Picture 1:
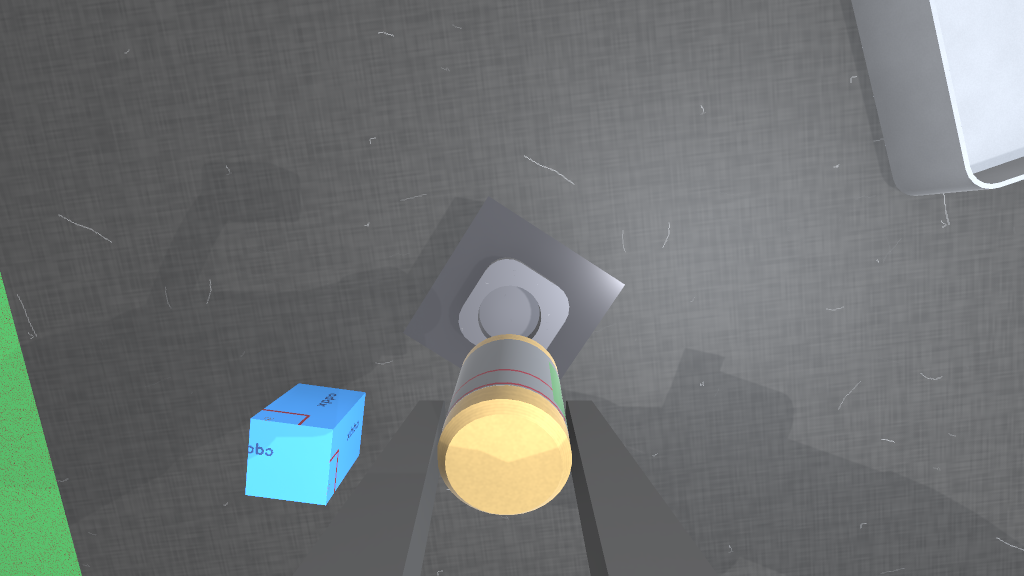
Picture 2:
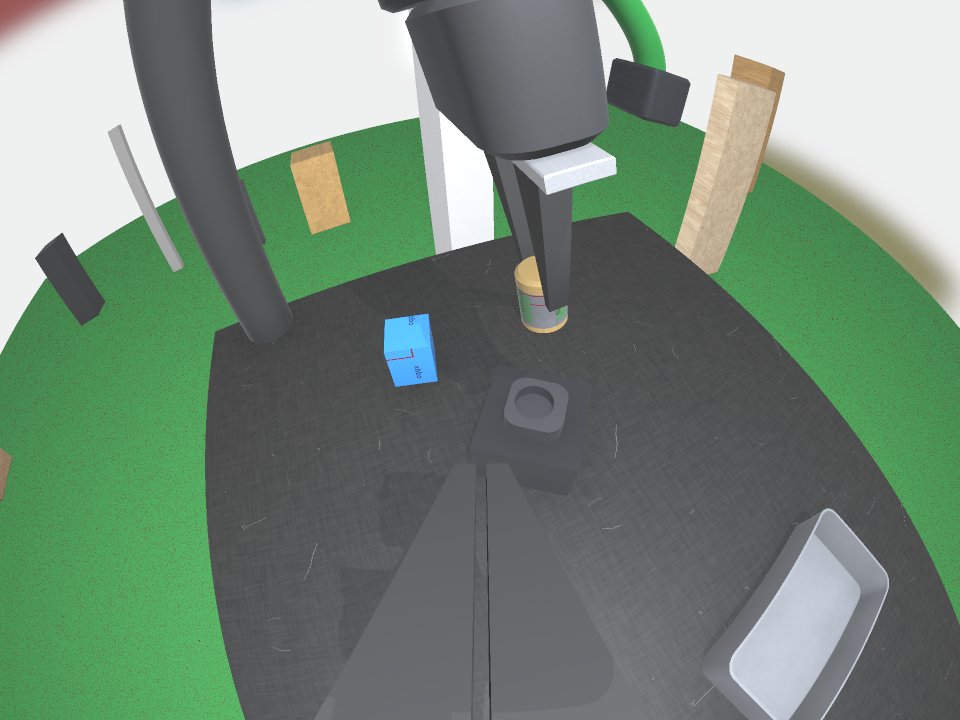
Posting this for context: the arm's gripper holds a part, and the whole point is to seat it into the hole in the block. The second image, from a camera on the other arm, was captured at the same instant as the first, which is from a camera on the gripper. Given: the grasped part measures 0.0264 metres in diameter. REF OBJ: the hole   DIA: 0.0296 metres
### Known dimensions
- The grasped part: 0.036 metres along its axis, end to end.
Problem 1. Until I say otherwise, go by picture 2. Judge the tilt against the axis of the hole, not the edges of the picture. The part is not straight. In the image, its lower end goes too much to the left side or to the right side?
right

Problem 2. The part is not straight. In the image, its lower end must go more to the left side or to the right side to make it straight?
left

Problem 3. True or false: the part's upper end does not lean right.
true

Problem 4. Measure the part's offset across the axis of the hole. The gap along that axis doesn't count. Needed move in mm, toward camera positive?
1 mm

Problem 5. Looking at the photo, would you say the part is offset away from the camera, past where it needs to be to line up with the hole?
Yes
